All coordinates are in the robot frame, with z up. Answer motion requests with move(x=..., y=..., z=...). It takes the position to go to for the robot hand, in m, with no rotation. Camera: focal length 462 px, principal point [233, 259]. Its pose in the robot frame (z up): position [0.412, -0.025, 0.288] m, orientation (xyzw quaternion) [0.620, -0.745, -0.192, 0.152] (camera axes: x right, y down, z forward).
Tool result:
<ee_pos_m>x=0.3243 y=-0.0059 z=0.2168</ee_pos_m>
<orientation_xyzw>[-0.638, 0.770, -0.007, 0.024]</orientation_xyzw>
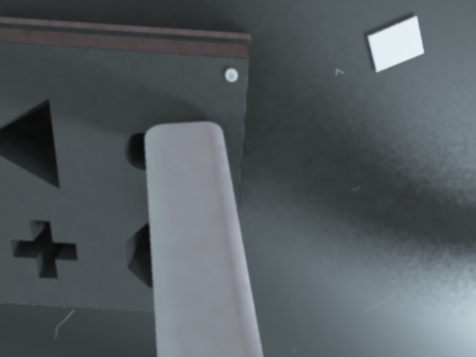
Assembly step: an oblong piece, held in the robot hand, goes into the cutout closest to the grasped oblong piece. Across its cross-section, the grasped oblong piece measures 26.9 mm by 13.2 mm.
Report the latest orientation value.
[-0.638, 0.770, -0.007, 0.024]
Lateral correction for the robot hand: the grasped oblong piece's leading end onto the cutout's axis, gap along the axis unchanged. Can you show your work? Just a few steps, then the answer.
Now at x=0.3243 y=-0.0059 z=0.2168
Move by x=-0.0049 y=0.0100 z=0.0000
x: 0.3243 - 0.0049 = 0.3194
y: -0.0059 + 0.0100 = 0.0041
z: 0.2168 + 0.0000 = 0.2168
Final answer: move(x=0.3194, y=0.0041, z=0.2168)
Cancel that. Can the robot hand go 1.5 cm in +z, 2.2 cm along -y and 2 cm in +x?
move(x=0.3443, y=-0.0279, z=0.2318)
